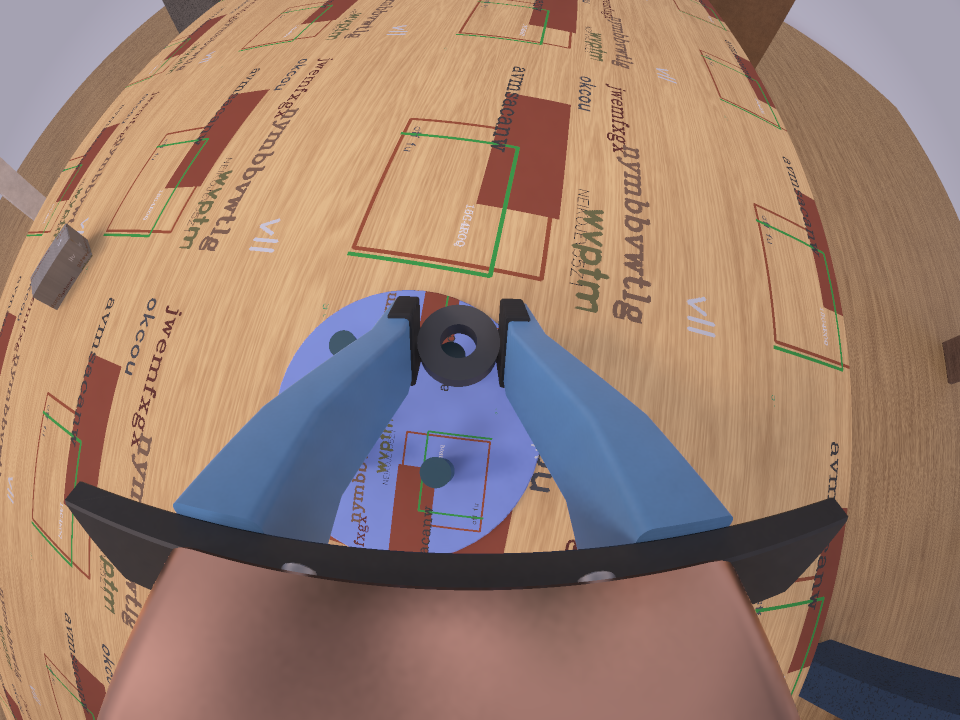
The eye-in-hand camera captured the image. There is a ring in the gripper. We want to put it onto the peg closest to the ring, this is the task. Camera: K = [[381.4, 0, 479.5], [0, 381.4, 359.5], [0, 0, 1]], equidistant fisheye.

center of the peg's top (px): (450, 356)
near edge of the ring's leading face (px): (464, 386)
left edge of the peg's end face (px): (435, 358)
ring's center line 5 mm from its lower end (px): (458, 343)
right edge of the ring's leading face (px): (497, 344)
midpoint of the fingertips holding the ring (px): (459, 331)
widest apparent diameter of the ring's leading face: 78 px
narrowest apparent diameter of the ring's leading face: 72 px
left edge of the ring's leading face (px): (419, 354)
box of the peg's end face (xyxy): [435, 341, 465, 370]
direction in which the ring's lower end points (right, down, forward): [-0.05, 0.37, 0.93]
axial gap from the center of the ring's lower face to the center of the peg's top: 8.0 mm
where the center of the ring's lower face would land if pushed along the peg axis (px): (459, 356)
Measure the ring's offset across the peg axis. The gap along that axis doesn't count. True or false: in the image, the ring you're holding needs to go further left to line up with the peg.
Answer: True
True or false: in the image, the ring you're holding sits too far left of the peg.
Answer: False
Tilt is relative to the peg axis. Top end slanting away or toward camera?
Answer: away
